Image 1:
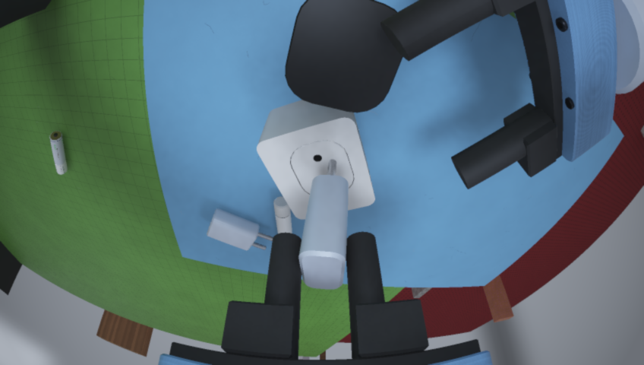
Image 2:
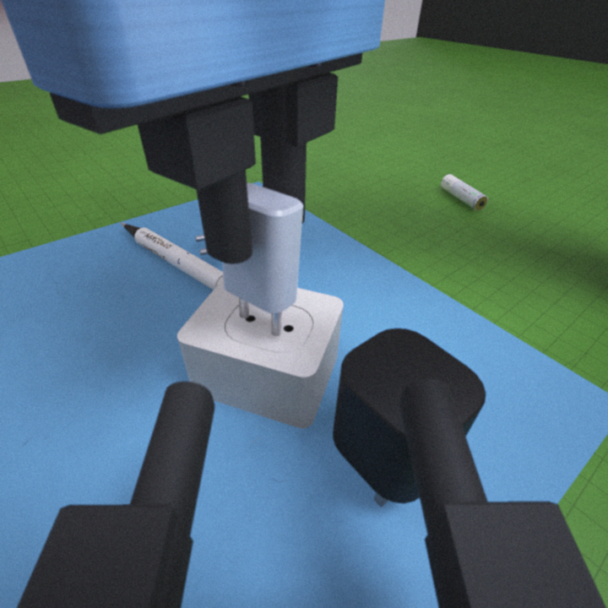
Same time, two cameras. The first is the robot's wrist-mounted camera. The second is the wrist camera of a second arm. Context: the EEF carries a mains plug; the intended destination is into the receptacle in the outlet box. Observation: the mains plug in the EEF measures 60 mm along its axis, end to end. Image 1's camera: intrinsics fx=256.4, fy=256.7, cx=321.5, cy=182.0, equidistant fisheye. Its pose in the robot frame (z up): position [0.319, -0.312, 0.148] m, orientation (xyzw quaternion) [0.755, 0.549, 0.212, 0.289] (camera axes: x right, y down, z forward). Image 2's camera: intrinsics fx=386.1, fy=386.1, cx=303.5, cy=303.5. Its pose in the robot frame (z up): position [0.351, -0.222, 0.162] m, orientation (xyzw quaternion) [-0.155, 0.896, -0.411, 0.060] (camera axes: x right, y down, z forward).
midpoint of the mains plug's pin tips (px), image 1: (332, 175)
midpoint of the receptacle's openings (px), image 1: (323, 171)
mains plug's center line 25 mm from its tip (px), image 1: (328, 209)
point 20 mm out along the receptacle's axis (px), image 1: (323, 196)
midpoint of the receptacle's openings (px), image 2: (269, 323)
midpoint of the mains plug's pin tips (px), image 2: (259, 324)
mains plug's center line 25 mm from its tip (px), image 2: (259, 277)
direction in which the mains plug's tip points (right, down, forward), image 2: [-0.07, 0.81, 0.59]
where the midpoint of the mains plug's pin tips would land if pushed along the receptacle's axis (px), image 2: (260, 328)
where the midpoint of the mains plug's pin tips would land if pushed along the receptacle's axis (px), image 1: (332, 172)

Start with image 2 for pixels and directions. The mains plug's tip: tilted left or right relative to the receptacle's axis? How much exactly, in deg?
3 degrees left

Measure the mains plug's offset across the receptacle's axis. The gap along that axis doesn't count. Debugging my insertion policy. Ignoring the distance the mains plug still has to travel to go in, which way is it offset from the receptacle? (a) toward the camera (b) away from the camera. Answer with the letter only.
a

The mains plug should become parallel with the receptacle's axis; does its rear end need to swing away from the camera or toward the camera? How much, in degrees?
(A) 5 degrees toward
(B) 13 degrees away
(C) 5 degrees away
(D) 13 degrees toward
A

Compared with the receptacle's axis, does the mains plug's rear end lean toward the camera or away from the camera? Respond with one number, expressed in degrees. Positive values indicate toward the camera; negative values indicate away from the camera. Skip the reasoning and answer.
-5

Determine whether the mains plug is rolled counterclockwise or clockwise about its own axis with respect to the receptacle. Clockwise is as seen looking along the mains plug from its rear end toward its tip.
clockwise
